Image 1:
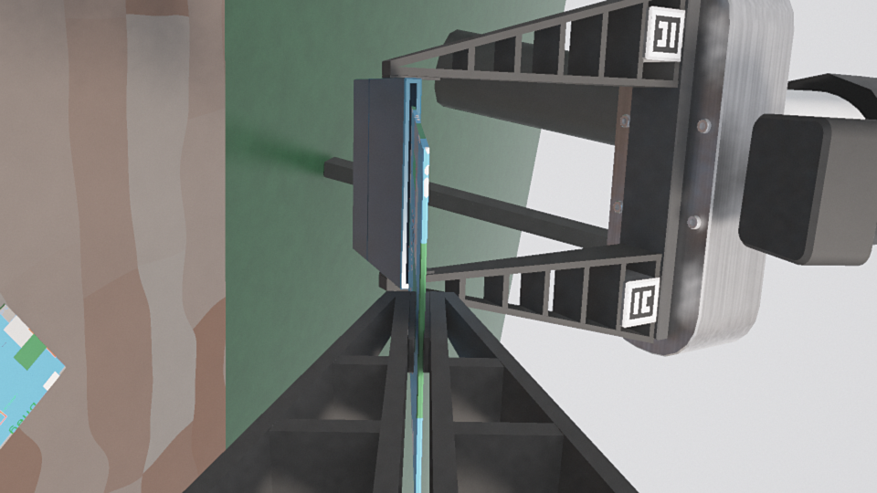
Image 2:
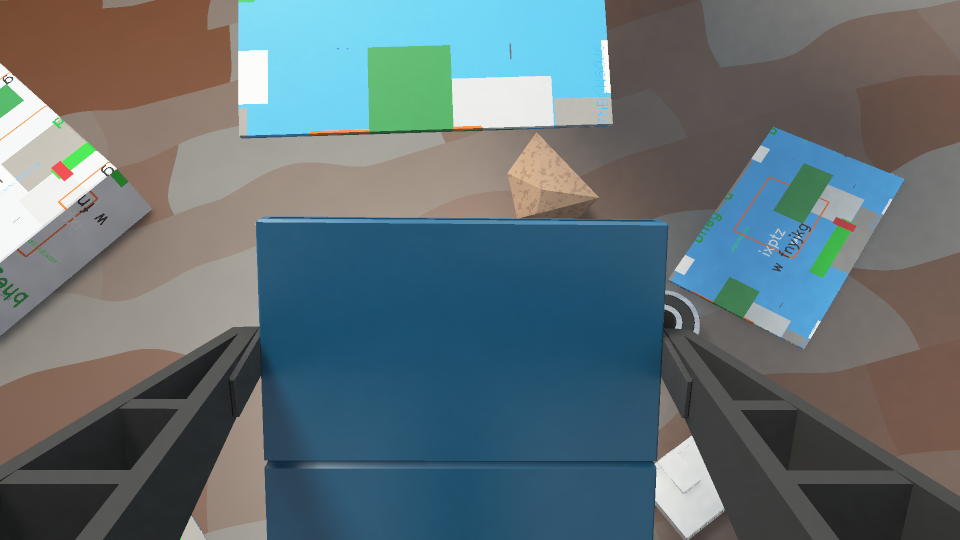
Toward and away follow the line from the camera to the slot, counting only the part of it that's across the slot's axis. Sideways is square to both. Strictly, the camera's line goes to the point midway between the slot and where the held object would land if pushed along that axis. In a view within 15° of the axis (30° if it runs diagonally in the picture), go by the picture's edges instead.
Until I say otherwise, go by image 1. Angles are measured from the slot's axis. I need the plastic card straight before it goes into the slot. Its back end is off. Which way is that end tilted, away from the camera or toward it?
Toward the camera.
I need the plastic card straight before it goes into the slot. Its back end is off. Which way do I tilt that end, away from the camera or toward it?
Away from the camera.
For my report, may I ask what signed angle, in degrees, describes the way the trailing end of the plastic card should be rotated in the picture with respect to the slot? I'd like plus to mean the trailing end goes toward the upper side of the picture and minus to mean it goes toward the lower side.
+9°
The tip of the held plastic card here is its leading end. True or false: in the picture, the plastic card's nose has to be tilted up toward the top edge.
False
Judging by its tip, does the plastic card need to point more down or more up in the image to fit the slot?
down
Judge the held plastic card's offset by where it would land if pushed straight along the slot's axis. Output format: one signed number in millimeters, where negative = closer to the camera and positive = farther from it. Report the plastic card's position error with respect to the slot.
-1.3
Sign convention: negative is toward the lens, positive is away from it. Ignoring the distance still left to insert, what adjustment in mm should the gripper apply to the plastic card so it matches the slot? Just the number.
1.3
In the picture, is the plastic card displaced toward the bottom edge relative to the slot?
Yes
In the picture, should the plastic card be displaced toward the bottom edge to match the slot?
No
